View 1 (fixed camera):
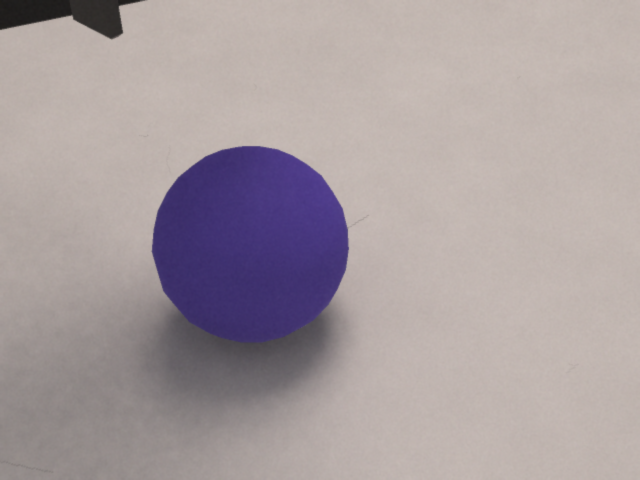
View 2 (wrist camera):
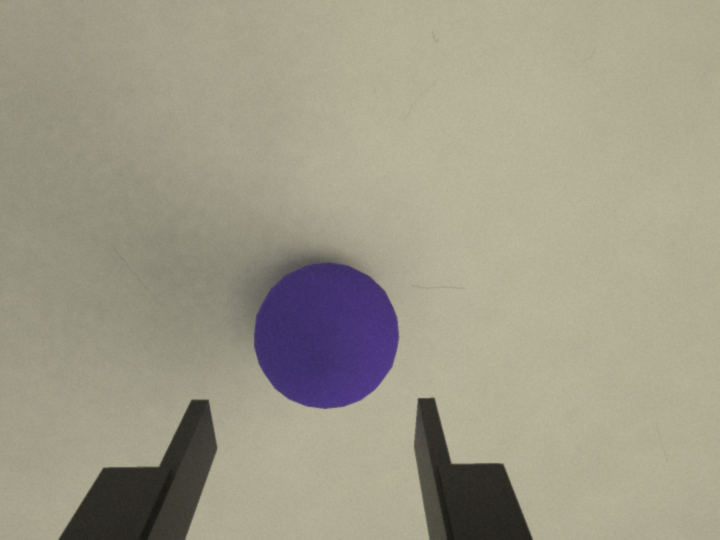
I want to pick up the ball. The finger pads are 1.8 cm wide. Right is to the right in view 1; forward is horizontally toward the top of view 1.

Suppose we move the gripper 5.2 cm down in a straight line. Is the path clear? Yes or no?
Yes
